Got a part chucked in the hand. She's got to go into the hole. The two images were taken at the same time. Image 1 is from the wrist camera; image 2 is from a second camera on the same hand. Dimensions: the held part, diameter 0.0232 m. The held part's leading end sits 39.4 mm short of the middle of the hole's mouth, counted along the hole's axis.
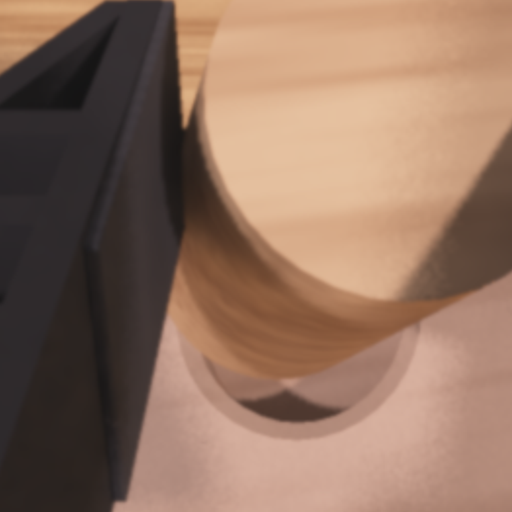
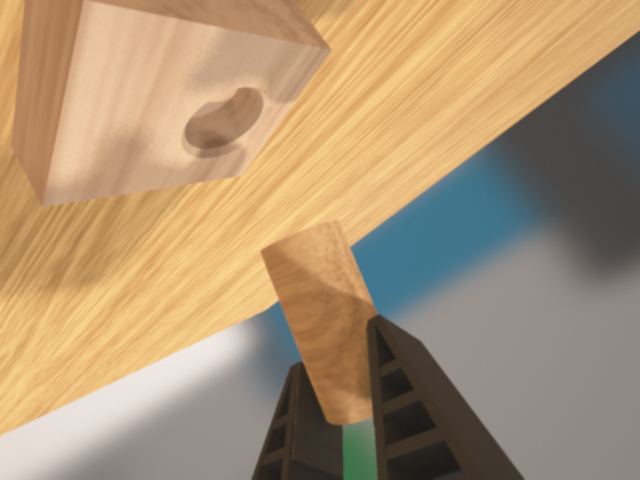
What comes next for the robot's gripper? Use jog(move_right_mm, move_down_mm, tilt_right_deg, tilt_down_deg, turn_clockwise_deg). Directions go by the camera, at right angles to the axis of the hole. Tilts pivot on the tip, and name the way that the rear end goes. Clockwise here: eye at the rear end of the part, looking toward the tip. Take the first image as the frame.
jog(-0.1, 0.0, -12, 0, 0)
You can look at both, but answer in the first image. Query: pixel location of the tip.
(279, 247)
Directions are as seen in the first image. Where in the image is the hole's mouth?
(299, 309)
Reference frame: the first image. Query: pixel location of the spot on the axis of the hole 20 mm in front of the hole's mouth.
(289, 282)
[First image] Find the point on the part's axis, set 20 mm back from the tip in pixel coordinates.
(318, 200)
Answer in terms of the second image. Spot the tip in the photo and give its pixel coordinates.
(299, 236)
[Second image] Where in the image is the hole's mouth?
(229, 125)
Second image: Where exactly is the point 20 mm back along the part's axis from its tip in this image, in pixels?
(326, 304)
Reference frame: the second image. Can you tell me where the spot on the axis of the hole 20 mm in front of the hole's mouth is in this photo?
(263, 179)
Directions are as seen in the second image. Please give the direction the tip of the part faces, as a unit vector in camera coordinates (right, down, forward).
[-0.38, -0.92, 0.07]
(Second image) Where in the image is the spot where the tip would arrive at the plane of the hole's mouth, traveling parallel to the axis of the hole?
(228, 125)
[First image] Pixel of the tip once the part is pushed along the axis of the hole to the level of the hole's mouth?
(300, 309)
